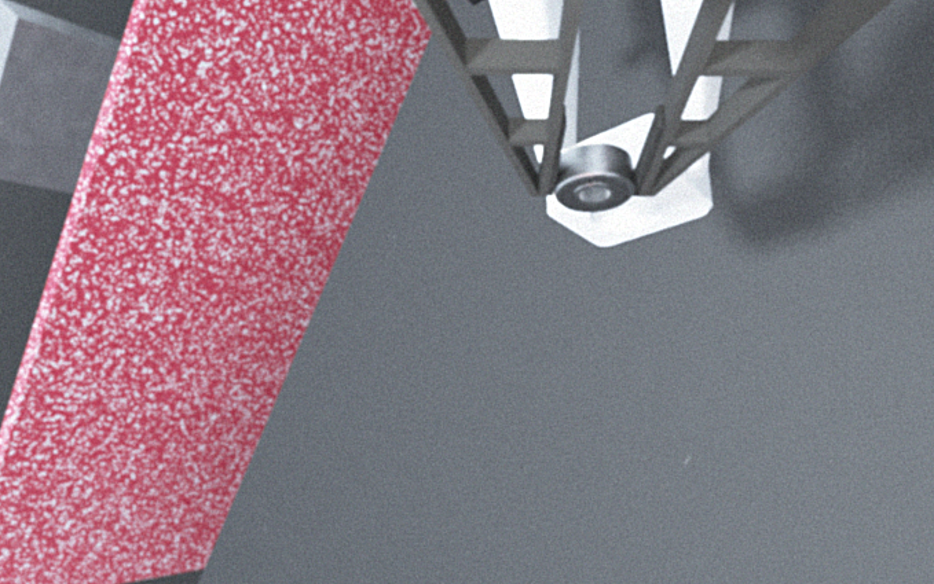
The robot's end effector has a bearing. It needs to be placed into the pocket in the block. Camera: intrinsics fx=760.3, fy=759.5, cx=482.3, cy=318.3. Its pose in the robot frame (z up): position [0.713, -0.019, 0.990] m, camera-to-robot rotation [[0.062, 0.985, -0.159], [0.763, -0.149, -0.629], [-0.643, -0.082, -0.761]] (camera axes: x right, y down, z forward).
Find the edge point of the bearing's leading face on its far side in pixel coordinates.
[594, 184]
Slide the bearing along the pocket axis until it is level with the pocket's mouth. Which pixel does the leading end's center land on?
[592, 152]
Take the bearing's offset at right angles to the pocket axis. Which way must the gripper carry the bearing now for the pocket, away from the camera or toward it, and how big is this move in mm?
Away from the camera, 31 mm.
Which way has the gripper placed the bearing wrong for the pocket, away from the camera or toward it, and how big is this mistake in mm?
Toward the camera, 31 mm.
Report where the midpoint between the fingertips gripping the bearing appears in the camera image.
[592, 187]
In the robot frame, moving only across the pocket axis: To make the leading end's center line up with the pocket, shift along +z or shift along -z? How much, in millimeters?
-z, 30 mm
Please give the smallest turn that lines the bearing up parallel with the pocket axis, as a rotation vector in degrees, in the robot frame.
[0, 0, 0]
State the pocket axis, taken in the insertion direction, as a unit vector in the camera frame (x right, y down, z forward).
[0.00, -0.94, 0.35]
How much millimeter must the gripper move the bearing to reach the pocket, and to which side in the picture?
7 mm to the right
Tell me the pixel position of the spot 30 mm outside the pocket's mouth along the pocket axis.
[632, 323]
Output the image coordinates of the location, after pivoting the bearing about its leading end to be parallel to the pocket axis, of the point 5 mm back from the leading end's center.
[593, 184]
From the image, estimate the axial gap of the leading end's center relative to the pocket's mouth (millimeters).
3 mm
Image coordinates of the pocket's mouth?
[625, 215]
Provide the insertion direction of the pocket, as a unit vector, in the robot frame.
[-0.98, -0.07, -0.19]
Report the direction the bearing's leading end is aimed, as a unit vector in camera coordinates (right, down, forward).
[0.00, -0.94, 0.35]
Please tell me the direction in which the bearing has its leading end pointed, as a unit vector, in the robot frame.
[-0.98, -0.07, -0.19]
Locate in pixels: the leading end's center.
[592, 164]
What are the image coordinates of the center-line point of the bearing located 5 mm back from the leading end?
[593, 184]
